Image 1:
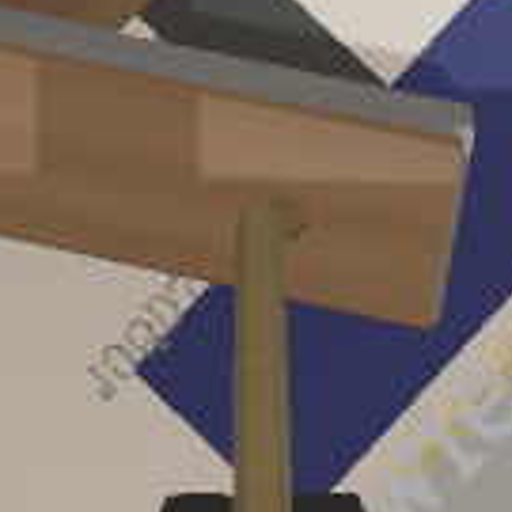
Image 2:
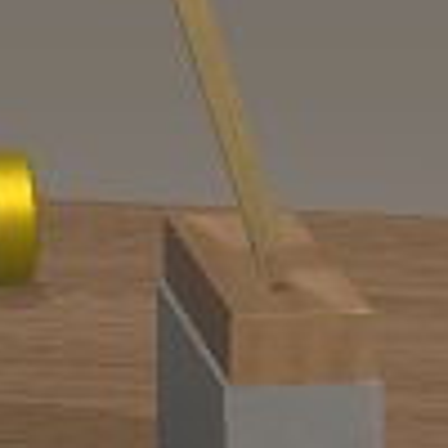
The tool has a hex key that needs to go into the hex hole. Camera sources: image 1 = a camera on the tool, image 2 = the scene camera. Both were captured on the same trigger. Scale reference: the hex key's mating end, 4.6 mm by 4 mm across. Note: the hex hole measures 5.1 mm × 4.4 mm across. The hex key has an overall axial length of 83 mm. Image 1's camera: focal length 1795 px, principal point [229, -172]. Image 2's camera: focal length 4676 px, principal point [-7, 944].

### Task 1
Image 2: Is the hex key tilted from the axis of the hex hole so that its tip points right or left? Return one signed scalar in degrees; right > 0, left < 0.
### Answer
16

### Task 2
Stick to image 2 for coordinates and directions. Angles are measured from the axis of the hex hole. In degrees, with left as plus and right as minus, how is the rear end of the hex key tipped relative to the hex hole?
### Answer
+16°

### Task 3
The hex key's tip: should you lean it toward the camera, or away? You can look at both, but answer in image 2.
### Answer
toward

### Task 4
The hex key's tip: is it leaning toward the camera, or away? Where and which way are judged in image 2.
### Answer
away

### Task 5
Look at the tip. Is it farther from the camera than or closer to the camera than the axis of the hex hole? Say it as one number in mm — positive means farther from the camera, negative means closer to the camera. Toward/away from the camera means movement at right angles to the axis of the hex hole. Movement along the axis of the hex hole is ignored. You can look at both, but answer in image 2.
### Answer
2.0

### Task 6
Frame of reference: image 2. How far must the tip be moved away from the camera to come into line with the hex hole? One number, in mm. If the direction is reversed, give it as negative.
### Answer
-2.0

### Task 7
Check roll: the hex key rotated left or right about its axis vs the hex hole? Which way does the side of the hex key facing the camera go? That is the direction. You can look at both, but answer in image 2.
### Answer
right
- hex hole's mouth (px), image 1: [282, 218]
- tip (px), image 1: [259, 222]
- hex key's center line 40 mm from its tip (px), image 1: [262, 476]
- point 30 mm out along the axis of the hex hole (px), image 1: [251, 276]
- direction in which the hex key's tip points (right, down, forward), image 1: [0.01, -0.28, 0.96]
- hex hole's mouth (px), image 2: [273, 287]
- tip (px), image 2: [270, 251]
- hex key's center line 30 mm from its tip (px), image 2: [205, 46]
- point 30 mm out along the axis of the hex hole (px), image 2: [272, 60]
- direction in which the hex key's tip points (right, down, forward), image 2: [0.31, 0.81, 0.49]
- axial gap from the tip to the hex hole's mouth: 4.4 mm
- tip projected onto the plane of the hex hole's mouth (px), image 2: [270, 284]
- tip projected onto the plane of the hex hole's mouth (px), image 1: [263, 215]

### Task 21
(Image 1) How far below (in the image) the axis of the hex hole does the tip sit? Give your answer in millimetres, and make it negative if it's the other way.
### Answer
-0.3
